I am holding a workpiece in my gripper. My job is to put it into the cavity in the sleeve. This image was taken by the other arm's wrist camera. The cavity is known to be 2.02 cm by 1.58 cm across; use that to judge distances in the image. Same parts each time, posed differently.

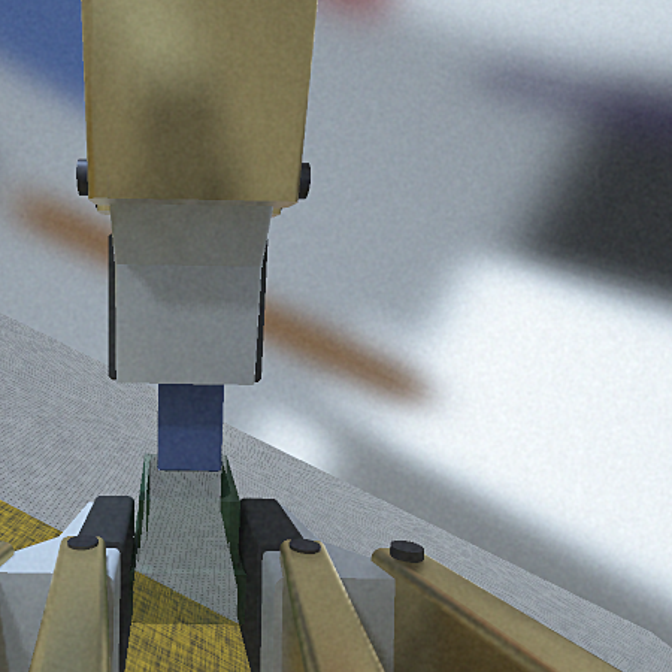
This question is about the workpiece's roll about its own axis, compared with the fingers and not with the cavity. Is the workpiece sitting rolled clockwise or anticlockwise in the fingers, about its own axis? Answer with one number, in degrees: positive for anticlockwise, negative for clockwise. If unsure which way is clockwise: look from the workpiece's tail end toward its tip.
0
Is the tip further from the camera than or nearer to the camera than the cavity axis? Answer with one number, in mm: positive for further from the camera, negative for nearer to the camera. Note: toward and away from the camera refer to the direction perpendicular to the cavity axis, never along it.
0.0
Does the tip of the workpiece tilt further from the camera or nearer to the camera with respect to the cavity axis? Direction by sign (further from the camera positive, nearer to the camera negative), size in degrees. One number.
0
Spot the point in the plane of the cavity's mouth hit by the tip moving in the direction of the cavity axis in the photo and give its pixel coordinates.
[187, 474]
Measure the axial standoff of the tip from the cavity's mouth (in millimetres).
4.1

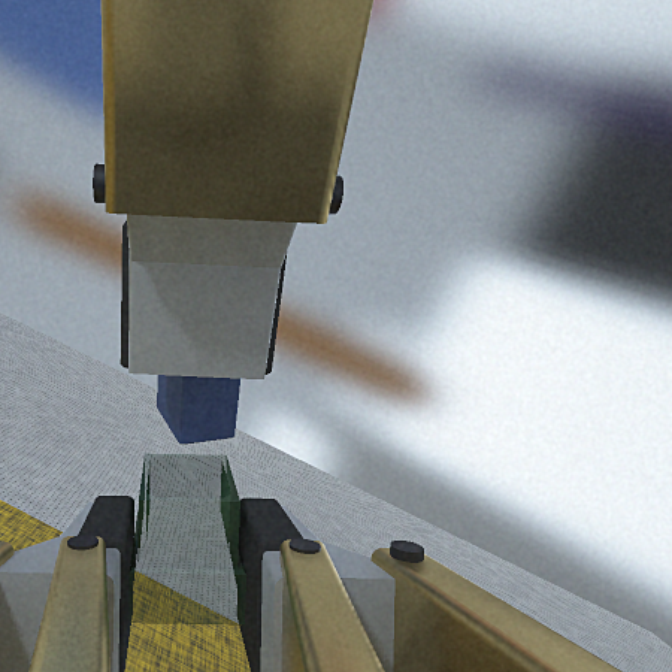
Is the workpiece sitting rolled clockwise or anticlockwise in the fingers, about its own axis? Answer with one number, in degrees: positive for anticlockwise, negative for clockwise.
+18
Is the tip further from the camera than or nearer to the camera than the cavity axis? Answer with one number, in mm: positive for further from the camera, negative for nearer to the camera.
+5.8
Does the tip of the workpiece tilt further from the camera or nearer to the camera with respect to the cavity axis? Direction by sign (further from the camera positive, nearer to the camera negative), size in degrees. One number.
+11
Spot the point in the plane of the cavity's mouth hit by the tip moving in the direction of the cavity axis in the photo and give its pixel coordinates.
[192, 463]
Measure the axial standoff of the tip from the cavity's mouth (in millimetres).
9.3

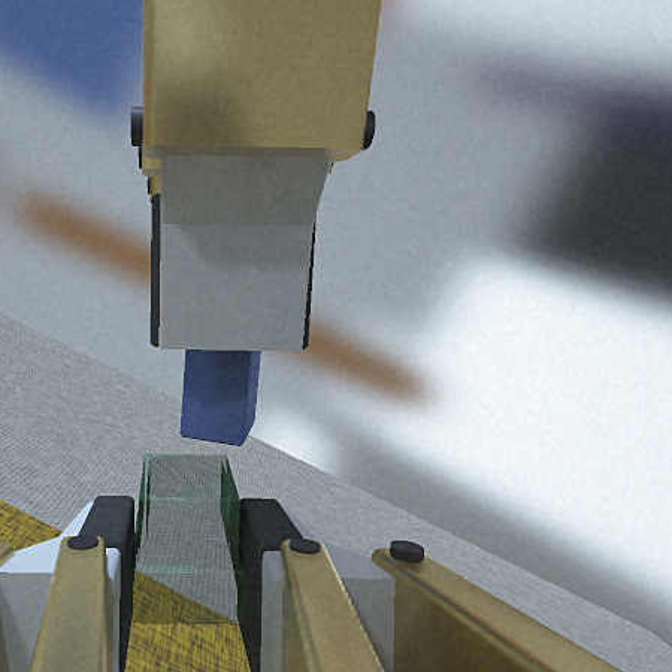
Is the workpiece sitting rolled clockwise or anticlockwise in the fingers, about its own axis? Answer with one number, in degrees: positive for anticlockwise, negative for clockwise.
-17
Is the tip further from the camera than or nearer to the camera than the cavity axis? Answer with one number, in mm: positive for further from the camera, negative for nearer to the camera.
-0.3
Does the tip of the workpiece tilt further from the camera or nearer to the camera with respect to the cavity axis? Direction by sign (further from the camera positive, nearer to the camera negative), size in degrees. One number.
0
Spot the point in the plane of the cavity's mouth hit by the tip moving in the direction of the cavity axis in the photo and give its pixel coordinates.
[217, 476]
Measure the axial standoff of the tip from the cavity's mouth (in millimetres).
10.0
